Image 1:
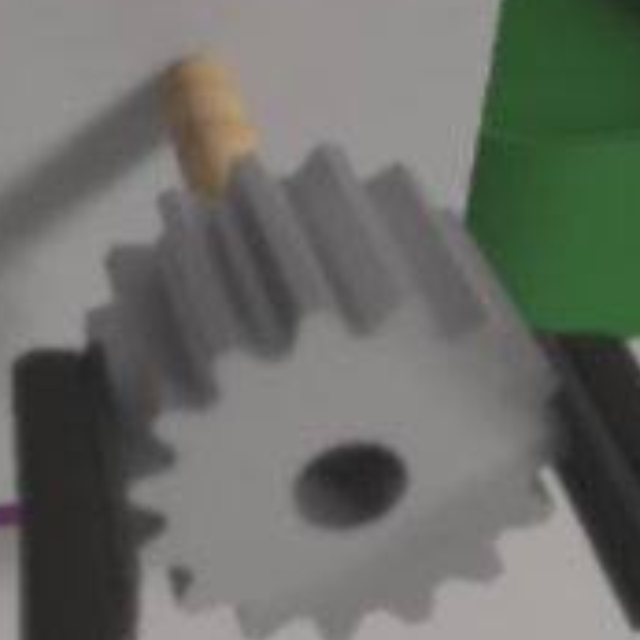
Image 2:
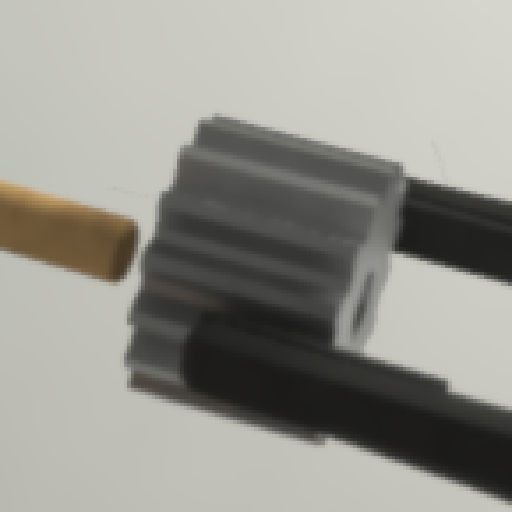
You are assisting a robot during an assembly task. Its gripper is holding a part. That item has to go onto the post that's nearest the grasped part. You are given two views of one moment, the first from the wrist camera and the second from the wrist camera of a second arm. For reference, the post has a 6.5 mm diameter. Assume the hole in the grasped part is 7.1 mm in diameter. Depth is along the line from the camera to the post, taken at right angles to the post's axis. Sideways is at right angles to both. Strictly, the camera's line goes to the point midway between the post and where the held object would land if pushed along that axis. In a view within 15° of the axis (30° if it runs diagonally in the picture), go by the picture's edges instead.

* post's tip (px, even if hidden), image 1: (265, 296)
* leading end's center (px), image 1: (278, 315)
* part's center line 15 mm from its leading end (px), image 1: (335, 452)
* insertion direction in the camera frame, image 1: [-0.02, -0.58, 0.81]
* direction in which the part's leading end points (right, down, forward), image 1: [-0.06, -0.59, 0.81]
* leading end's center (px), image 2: (173, 254)
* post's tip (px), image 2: (128, 253)
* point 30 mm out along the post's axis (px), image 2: (432, 343)
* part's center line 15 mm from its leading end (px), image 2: (326, 297)
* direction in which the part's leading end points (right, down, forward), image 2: [-0.92, -0.29, 0.25]
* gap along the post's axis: 4.5 mm
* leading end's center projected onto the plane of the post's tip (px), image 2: (130, 241)
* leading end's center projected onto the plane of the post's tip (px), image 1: (266, 280)

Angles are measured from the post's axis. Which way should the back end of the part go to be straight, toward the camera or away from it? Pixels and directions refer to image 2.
Toward the camera, by 2°.

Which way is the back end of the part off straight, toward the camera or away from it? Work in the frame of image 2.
Away from the camera, by 2°.

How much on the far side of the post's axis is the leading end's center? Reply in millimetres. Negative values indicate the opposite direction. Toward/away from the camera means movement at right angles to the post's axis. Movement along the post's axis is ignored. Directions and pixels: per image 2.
-0.8

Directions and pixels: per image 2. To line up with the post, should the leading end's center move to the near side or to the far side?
far side

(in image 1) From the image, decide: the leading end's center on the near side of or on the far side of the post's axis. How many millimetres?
near side, 1.3 mm
